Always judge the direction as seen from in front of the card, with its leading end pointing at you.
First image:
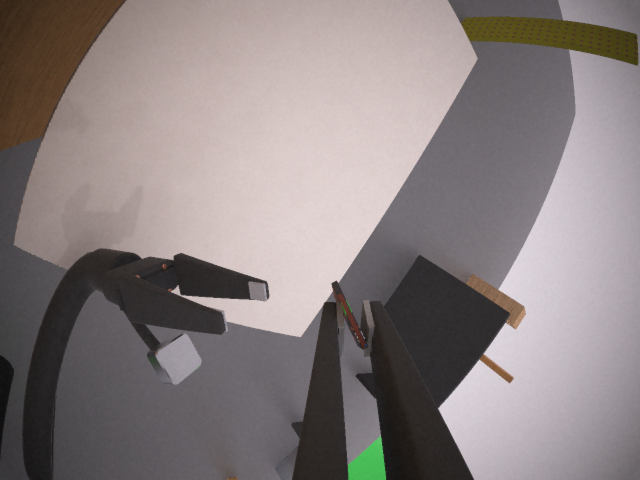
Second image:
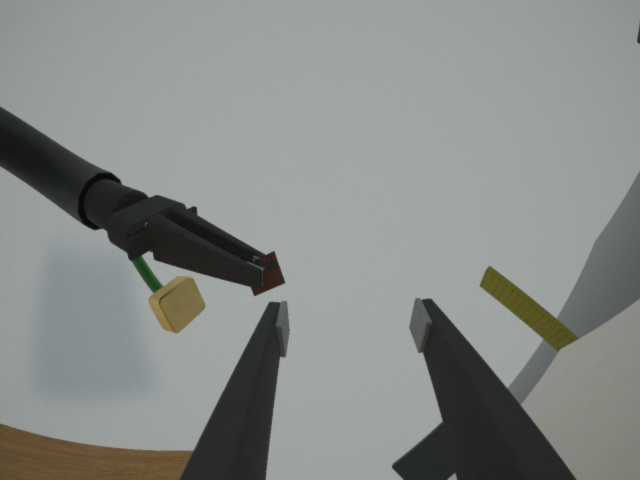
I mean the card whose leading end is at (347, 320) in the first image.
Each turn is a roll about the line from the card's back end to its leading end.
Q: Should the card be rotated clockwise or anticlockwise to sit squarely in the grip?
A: Anticlockwise
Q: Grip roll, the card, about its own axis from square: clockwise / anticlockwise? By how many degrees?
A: Clockwise, 24°
